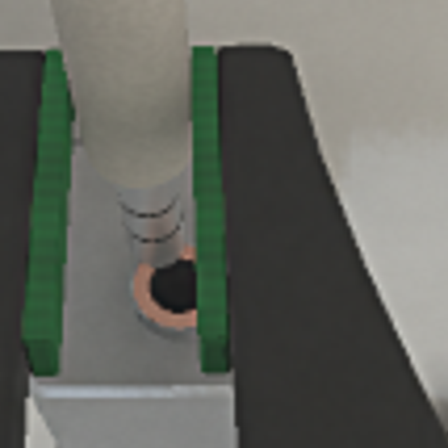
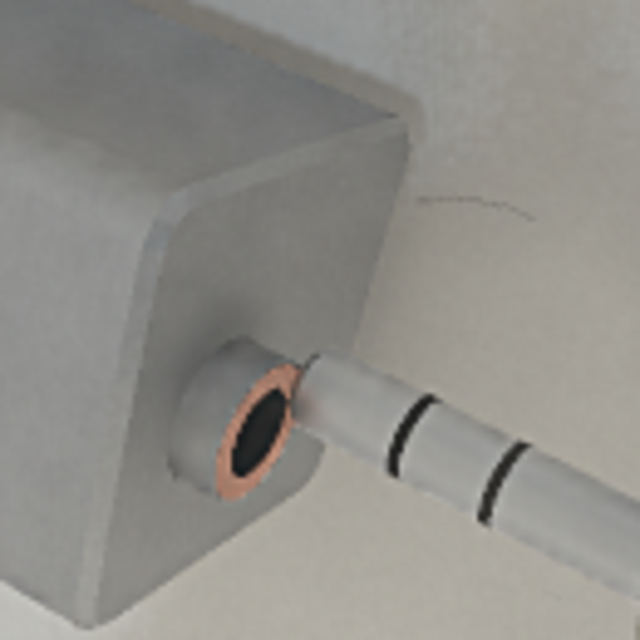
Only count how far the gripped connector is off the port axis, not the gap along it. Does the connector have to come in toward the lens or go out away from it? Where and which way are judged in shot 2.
in
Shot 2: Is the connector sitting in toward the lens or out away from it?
out
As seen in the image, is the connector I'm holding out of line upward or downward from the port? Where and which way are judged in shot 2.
upward
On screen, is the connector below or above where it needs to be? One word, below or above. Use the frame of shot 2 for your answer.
above
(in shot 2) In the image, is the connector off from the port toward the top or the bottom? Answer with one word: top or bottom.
top
